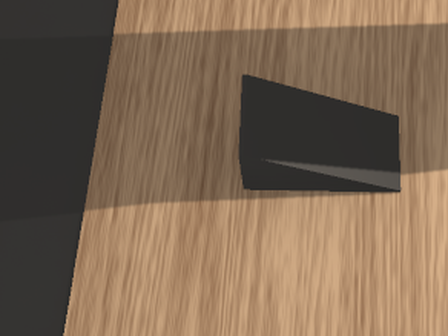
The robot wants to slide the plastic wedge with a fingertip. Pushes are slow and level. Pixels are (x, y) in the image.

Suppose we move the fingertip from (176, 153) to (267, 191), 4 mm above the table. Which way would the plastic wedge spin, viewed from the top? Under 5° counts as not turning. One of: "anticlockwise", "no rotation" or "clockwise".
anticlockwise
